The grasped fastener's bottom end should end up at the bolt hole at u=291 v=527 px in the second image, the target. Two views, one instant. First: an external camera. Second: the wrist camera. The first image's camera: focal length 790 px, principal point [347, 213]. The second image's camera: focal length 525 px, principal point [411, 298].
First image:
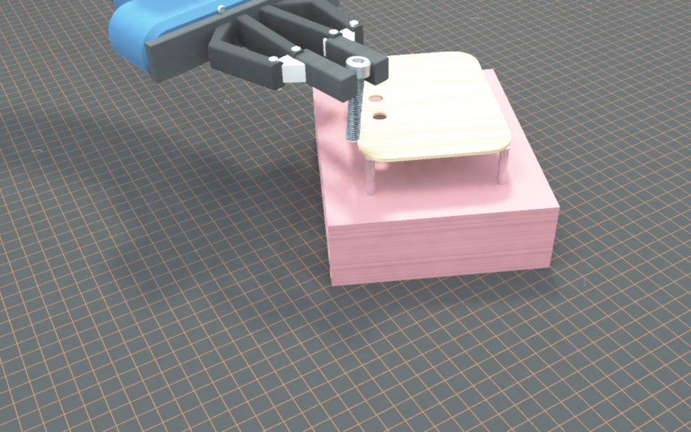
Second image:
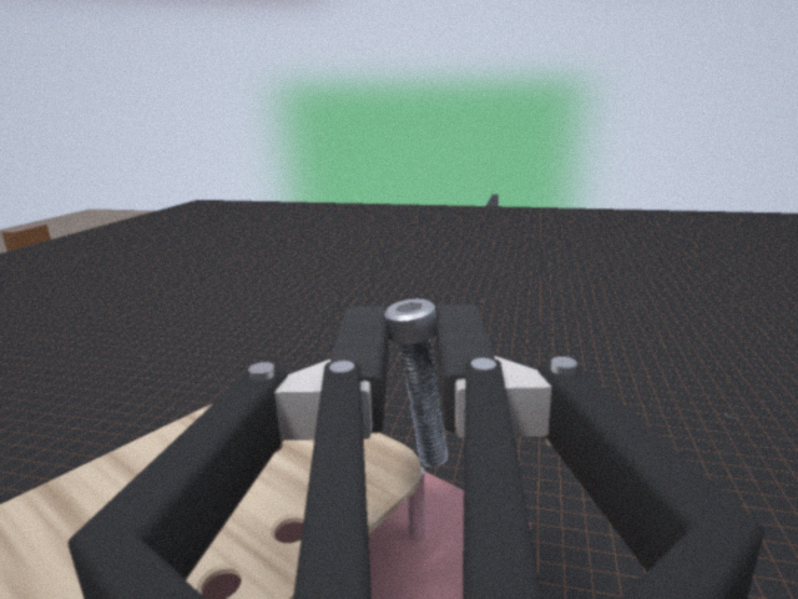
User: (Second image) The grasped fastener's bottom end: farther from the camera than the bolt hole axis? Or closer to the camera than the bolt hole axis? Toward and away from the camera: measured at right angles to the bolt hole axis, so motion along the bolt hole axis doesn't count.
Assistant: Farther
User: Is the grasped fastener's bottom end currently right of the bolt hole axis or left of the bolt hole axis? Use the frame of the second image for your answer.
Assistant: Right
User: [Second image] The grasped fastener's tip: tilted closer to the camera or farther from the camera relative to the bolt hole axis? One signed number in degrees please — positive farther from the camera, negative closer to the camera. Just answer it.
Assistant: -1.2
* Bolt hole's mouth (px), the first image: [379, 115]
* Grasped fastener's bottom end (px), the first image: [352, 139]
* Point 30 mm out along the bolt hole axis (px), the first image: [379, 68]
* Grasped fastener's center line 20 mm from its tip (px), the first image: [355, 104]
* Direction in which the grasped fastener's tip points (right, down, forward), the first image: [-0.07, 0.83, 0.55]
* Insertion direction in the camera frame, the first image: [0.03, 0.78, 0.63]
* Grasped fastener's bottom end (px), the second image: [433, 458]
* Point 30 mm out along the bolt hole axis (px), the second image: [279, 424]
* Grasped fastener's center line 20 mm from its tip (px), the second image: [423, 394]
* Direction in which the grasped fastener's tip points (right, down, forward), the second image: [0.15, 0.93, 0.33]
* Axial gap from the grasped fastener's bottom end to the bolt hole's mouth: 8.2 mm
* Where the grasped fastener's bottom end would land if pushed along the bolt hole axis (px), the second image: [434, 483]
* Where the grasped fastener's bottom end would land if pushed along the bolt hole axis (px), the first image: [352, 151]
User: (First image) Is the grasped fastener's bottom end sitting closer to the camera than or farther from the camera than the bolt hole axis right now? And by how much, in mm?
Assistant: 36.3 mm closer
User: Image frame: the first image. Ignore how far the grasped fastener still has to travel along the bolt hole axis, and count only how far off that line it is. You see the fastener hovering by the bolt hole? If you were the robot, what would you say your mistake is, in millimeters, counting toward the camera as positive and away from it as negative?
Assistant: +36.3 mm
